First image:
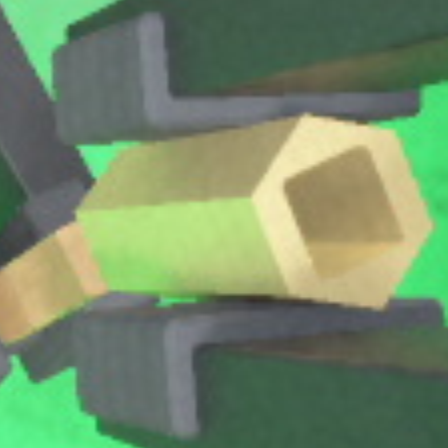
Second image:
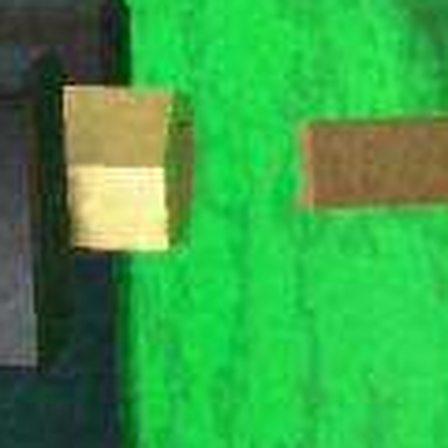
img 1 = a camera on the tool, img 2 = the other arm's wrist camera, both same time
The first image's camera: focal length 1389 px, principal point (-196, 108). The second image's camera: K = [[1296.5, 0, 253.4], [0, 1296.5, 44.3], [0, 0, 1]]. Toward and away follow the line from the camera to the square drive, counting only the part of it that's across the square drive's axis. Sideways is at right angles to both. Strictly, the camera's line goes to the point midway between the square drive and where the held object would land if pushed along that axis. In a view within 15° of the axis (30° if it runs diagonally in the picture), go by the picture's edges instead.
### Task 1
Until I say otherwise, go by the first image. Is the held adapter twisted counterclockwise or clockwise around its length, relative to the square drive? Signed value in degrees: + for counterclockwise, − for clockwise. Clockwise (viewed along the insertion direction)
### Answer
0

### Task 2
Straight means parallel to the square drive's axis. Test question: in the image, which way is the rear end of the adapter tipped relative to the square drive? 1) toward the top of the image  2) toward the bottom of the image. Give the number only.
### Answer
2
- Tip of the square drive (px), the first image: (102, 250)
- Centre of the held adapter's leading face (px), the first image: (147, 224)
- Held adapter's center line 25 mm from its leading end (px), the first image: (340, 212)
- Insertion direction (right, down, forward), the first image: [-0.22, 0.34, 0.91]
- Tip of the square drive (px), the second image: (305, 165)
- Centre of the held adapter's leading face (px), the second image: (183, 169)
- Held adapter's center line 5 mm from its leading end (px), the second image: (114, 167)
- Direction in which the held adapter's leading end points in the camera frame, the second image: [0.99, 0.02, -0.12]
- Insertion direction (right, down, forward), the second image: [0.99, -0.03, 0.11]
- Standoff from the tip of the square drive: 8.8 mm
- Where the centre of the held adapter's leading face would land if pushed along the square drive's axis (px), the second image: (305, 163)
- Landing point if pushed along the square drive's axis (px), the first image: (101, 251)

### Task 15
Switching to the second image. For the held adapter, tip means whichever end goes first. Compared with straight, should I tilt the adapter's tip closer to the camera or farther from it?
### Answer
Farther from the camera.

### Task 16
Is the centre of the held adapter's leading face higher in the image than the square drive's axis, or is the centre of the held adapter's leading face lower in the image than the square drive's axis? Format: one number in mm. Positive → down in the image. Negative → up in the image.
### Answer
-0.1
